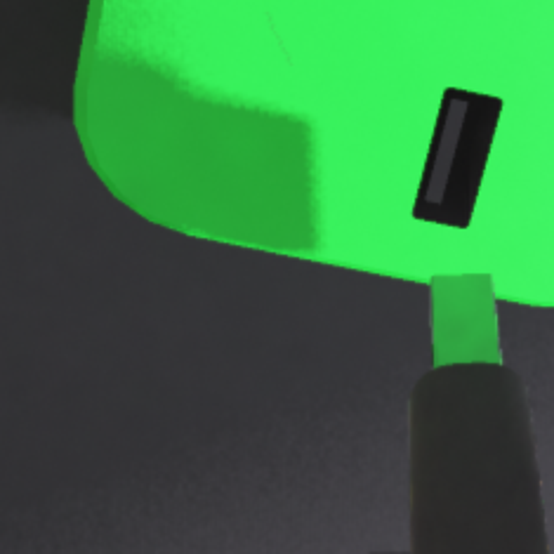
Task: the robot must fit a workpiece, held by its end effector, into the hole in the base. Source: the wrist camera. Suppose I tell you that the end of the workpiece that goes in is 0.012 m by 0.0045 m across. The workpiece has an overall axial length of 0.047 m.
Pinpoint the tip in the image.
(461, 342)

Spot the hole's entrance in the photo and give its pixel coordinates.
(456, 159)

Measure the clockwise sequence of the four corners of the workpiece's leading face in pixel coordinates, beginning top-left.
(430, 273), (492, 271), (492, 409), (431, 411)

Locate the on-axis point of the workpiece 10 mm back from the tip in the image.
(467, 435)

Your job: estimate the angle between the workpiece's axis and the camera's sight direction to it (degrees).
36.5

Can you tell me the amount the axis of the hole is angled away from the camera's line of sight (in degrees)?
28.9

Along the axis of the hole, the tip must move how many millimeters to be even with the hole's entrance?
15 mm

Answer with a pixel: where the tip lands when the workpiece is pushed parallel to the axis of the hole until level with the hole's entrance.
(461, 229)

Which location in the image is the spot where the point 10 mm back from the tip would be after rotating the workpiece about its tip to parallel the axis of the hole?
(461, 433)

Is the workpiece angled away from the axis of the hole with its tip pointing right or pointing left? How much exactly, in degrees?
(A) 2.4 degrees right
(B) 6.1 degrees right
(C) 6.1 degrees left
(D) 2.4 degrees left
D

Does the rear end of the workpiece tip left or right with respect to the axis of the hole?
Right

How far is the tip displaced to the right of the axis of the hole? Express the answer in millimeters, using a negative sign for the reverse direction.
0

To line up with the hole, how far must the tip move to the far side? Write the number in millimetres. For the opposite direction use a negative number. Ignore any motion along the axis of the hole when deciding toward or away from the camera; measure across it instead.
-7

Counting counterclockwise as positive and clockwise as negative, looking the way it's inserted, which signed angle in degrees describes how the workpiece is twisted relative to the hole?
13.9°
